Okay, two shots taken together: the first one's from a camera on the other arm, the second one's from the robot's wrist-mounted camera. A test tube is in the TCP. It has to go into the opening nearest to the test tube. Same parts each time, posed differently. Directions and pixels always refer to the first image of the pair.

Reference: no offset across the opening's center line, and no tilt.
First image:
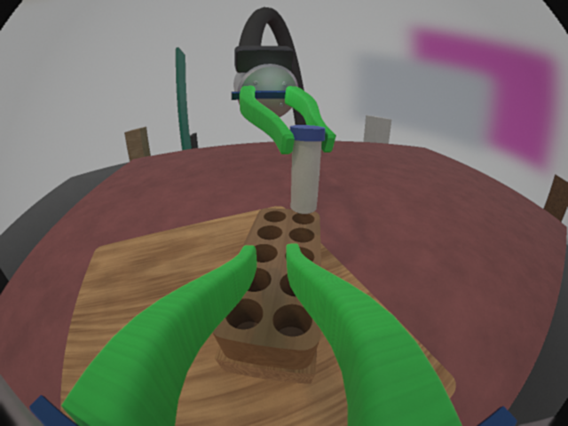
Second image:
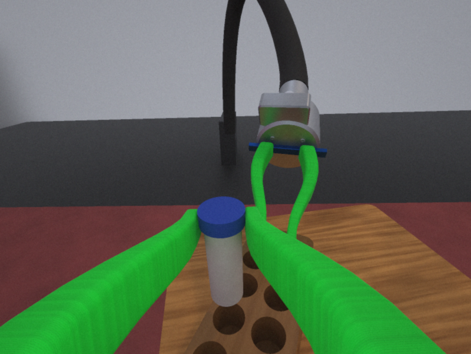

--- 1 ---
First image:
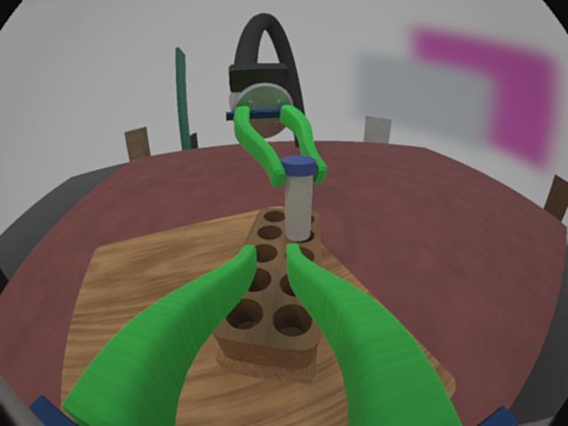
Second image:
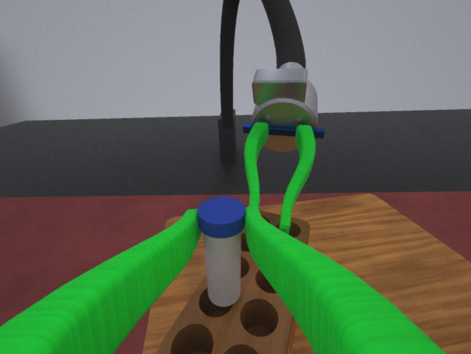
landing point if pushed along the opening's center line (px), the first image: (297, 237)
